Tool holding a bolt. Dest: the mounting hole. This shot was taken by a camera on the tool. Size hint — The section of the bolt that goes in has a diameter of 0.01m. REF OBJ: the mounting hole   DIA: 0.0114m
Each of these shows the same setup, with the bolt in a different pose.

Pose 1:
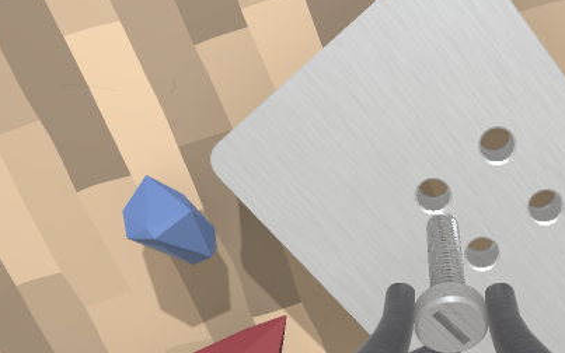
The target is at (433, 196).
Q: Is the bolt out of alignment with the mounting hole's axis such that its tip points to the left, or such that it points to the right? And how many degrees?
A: 2° left

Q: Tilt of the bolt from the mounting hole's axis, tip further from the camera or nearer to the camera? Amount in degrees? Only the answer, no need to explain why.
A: 13° nearer

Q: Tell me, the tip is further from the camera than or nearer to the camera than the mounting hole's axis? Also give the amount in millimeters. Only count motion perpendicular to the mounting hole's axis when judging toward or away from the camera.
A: 0.7 mm further
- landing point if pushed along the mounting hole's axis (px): (441, 198)

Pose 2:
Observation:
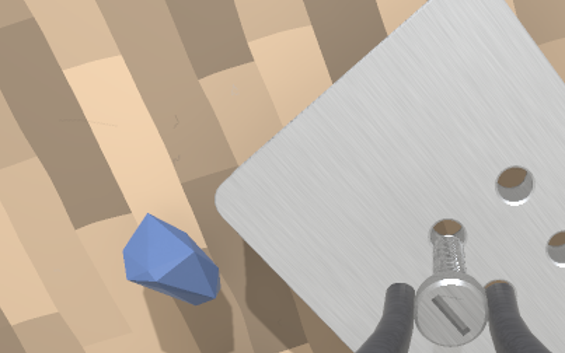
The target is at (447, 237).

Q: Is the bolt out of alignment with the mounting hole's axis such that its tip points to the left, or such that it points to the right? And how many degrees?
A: 0°

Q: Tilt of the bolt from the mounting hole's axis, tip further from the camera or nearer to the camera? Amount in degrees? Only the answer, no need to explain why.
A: 0°

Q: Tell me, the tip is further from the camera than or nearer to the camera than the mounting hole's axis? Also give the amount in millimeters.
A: 0.0 mm
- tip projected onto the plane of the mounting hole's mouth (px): (447, 237)

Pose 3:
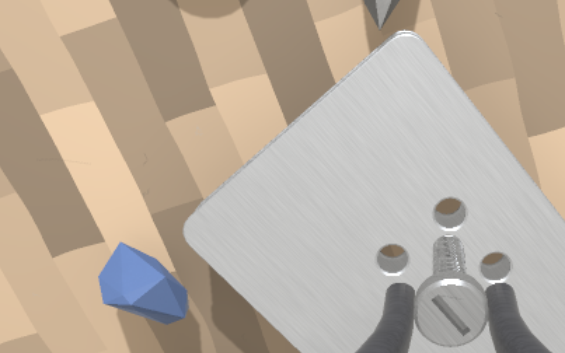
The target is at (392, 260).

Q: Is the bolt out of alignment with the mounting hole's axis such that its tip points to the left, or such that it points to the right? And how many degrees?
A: 3° right

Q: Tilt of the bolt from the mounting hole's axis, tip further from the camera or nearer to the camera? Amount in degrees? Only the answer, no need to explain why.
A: 0°

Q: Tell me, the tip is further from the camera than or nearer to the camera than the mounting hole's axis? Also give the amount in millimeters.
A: 16.9 mm nearer
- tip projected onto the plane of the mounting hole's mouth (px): (440, 211)

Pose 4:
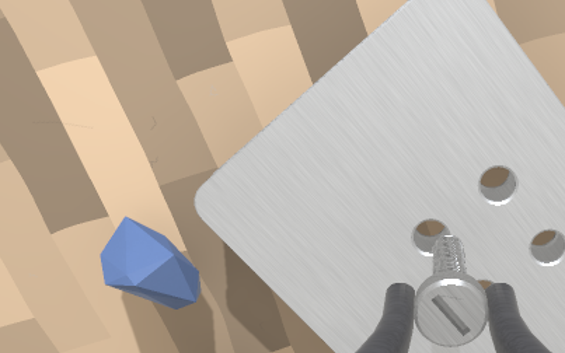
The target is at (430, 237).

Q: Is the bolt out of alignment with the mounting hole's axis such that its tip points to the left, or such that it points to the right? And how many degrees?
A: 2° right

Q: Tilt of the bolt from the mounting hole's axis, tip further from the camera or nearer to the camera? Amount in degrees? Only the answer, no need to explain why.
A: 0°

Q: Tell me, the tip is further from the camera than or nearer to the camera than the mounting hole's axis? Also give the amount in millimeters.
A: 0.7 mm further
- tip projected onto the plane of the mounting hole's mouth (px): (446, 238)

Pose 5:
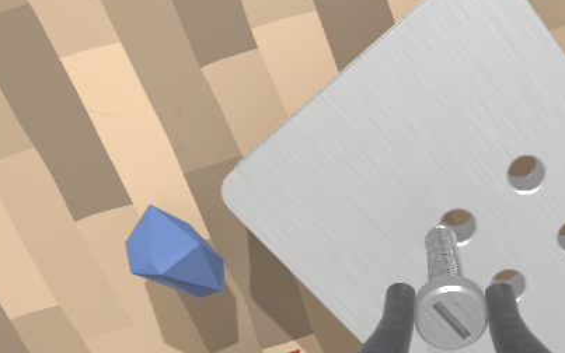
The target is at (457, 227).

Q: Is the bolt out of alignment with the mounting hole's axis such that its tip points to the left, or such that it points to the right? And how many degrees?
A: 1° left

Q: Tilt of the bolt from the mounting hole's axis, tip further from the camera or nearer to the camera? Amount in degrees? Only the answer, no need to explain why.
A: 4° nearer
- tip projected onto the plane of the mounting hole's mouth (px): (440, 228)

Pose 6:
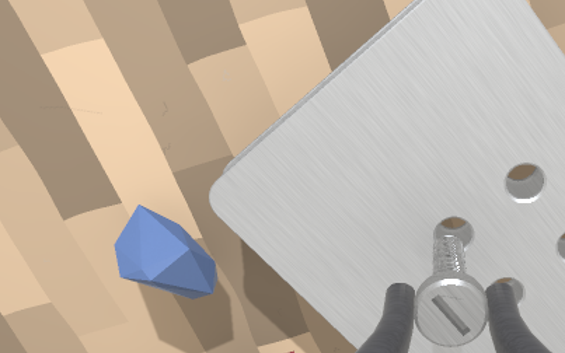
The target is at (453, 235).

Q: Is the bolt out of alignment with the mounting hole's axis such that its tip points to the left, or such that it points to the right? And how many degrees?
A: 0°

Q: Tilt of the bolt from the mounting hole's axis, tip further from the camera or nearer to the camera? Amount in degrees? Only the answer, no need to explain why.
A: 6° further

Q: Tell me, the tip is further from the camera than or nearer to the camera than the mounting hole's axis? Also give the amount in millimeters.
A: 3.5 mm further
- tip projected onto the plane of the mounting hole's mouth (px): (448, 246)

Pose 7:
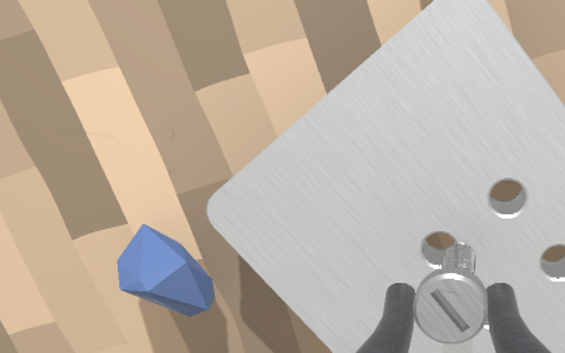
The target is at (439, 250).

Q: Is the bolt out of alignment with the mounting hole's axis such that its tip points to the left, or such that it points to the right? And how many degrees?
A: 3° right

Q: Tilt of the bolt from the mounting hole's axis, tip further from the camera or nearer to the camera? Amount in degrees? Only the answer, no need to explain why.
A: 3° further

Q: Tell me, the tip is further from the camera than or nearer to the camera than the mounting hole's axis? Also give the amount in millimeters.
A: 0.2 mm nearer
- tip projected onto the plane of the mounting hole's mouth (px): (460, 250)

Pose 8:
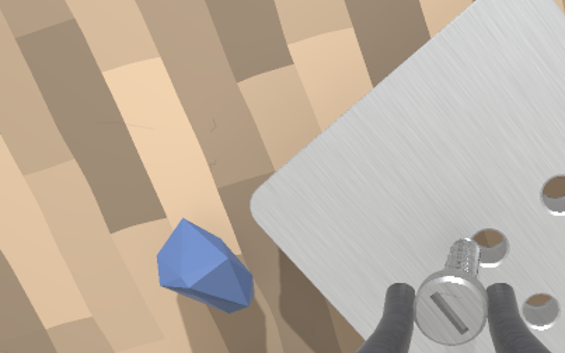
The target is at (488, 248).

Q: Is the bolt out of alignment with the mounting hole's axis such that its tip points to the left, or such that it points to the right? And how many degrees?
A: 4° right

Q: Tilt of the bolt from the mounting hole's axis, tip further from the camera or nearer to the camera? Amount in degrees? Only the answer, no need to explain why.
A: 1° further

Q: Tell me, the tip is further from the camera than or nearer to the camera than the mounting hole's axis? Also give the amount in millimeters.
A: 1.3 mm further
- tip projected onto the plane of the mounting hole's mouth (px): (465, 252)
